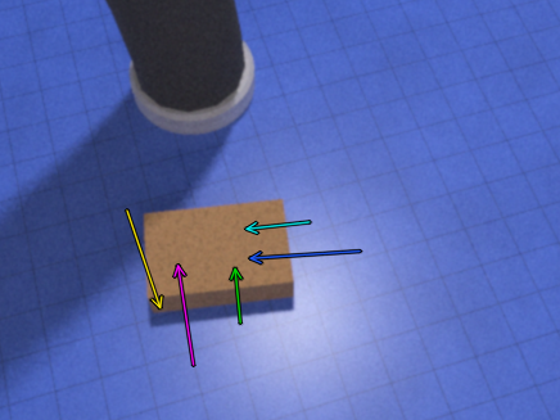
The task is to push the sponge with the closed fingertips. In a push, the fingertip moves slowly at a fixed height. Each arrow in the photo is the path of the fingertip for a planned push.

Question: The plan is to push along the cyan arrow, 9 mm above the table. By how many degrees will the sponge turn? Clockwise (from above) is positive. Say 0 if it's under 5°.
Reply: -15
